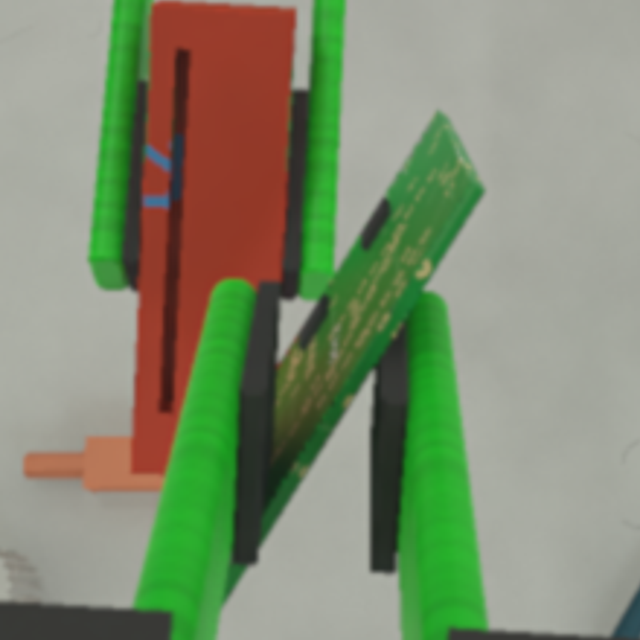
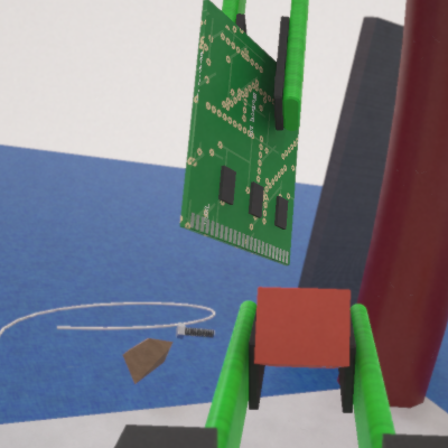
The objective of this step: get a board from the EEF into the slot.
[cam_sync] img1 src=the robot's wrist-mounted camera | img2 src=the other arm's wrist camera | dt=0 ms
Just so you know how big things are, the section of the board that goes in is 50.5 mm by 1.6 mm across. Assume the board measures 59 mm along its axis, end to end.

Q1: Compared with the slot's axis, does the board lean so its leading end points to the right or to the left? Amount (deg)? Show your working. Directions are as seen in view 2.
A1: Leading end at [241, 248]
50 mm back along its center line: [256, 76]
If it were straight, that would be at [249, 76]
The difference has a component of 6.2 px to the right
At about 3.53 px/mm, that's 6.2 / 3.53 = 1.8 mm
Its back end leans asin(1.8 / 50) = 2° that way, so its leading end points to the left
So: left, 2 deg
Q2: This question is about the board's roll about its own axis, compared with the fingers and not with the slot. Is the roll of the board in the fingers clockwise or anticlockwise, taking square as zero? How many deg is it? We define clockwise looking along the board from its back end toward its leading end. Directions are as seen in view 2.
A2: clockwise, 28 deg
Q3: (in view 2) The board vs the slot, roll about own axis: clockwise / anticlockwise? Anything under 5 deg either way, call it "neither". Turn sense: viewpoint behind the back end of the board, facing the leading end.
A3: clockwise
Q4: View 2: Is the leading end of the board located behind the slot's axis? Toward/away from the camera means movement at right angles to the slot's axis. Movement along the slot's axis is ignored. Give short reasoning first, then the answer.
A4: Leading end at [241, 248], slot at [323, 304]
Gap along the axis ≈ 14.6 mm
Pushed straight in, it lands at [239, 302]
Its miss has a component of 1.1 px away from the viewer
Scale that way ≈ 0.41 px/mm
Offset = 1.1 / 0.41 = 2.7 mm
So: yes
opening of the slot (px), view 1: [174, 234]
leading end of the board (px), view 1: [338, 278]
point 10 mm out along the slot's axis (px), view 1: [168, 248]
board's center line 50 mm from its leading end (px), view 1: [334, 389]
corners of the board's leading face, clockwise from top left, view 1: [434, 112], [445, 119], [245, 439], [234, 433]
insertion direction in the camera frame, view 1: [-0.03, -0.14, 0.99]
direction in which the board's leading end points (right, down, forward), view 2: [-0.07, 0.98, -0.18]
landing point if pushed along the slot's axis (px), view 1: [335, 255]
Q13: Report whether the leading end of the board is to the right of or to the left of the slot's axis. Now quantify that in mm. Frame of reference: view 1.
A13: right, 22.1 mm
